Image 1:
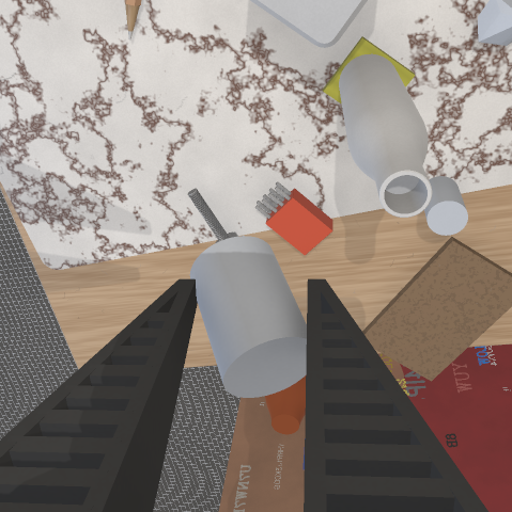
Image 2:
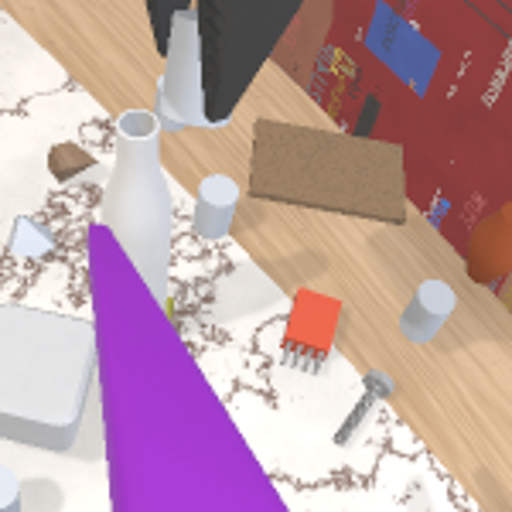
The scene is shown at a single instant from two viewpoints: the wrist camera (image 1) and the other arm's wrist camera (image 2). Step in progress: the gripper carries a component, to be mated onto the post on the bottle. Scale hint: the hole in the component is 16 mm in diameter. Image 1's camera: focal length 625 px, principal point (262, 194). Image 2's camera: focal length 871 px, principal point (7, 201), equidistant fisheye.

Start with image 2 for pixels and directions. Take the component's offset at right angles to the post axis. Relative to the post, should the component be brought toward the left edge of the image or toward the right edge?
It should be brought toward the left edge.
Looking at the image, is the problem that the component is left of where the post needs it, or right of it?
It's right of it.
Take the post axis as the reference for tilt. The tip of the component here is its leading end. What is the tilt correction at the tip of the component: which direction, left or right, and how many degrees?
Right, 6°
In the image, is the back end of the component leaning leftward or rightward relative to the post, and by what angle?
Rightward, 6°
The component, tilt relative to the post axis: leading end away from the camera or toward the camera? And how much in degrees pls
toward, 28°
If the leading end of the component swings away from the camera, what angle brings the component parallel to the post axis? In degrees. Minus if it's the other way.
28
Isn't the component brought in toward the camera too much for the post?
Yes
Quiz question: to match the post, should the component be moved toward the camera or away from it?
Away from it
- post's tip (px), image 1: (405, 194)
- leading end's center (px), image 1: (232, 266)
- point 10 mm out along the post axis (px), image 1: (410, 210)
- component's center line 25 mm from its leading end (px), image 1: (269, 362)
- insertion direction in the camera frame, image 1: [0.07, -0.41, 0.91]
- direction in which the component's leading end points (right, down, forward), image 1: [-0.31, -0.65, 0.69]
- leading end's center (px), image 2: (194, 115)
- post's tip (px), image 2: (137, 123)
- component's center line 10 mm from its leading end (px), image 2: (200, 79)
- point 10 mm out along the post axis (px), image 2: (137, 102)
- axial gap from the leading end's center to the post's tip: 46.4 mm
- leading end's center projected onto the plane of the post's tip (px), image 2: (185, 223)
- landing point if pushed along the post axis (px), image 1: (251, 182)
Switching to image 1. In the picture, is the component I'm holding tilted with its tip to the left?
Yes
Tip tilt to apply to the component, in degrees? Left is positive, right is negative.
-20°
